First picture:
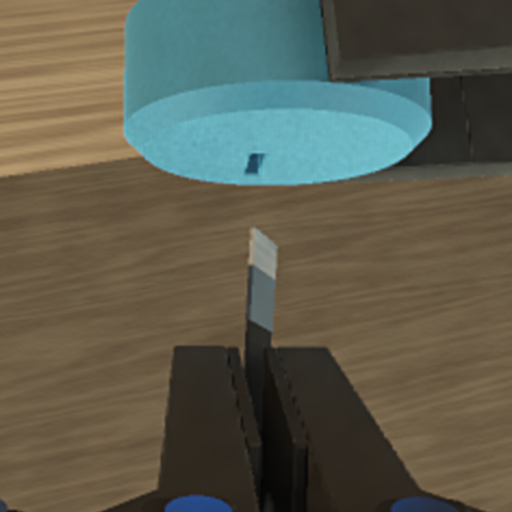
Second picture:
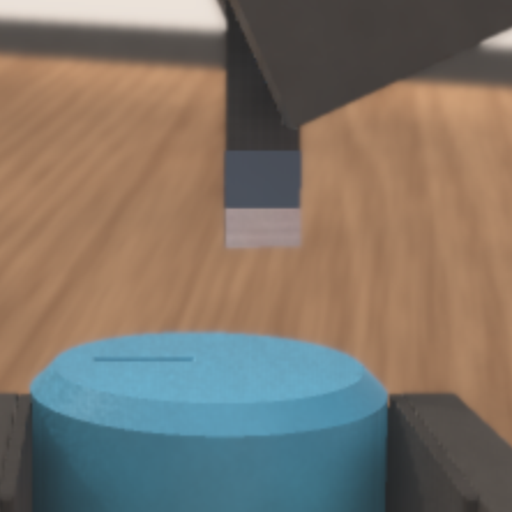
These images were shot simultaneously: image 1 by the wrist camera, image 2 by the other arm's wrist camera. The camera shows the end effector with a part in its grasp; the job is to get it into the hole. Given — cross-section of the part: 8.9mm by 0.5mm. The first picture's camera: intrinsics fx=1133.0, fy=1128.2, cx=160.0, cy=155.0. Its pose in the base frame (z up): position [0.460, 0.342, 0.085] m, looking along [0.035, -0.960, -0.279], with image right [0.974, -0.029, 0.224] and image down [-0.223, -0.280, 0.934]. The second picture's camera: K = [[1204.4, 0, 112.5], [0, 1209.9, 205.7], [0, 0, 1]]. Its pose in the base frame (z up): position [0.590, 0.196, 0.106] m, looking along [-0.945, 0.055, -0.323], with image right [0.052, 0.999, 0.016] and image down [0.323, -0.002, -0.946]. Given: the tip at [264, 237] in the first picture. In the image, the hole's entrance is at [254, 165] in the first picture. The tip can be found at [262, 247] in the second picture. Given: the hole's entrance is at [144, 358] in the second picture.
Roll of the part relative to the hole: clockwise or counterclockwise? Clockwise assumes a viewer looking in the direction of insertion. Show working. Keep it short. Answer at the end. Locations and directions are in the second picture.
Across its tip, its midline runs from [224, 247] to [299, 246]
Matched to the hole, that would run from [220, 246] to [305, 247]
So it's rolled about 22° counterclockwise
Answer: counterclockwise
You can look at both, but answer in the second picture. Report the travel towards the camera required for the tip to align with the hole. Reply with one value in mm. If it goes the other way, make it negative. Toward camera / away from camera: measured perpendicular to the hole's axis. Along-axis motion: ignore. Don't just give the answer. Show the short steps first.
The second picture: tip at [262, 247], hole at [144, 358]
The first picture: tip at [264, 237], hole at [254, 165]
Let g be the gap along the axis, d the offset away from the second picture's camera, and s the offset to the right in the second picture
s ≈ 12.2 mm
In the second picture it looks 11.7 mm out along the axis: 0.98 g + 0.22 d - 0.01 s = 11.7
In the first picture it looks 0.9 mm across the axis (right is positive): -0.98 d + 0.19 s = 0.9
Solving: g = 11.7 mm, d = 1.4 mm
Answer: 1.4
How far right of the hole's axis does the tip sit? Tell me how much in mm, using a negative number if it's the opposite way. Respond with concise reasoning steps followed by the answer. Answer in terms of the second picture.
Tip at [262, 247], hole at [144, 358]
Gap along the axis ≈ 11.8 mm
Pushed straight in, it lands at [261, 358]
Its miss has a component of 116.6 px right
Scale that way ≈ 9.54 px/mm
Offset = 116.6 / 9.54 = 12.2 mm
Answer: 12.2
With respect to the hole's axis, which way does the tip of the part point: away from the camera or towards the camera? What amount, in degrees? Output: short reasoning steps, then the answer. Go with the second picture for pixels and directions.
If it were straight, the part would be seen about 83° from end-on
It's seen about 87° from end-on
Its tail end leans 87 - 83 = 4° away from the camera, so its tip points towards the camera
Answer: towards, 4°
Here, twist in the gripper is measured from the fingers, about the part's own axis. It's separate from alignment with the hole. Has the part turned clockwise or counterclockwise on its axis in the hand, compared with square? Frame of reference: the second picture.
counterclockwise
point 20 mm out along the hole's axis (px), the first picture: [257, 325]
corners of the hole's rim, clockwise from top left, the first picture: [251, 154], [266, 154], [257, 176], [243, 176]
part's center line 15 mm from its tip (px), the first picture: [257, 372]
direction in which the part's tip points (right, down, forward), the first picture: [0.08, -0.96, 0.28]
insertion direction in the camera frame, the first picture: [0.01, -0.96, 0.28]
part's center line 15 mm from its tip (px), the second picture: [263, 102]
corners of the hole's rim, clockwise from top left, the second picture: [96, 357], [192, 357], [193, 360], [95, 360]
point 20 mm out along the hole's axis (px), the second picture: [145, 167]
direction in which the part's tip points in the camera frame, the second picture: [0.00, 1.00, 0.02]
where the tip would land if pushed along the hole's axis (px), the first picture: [262, 136]
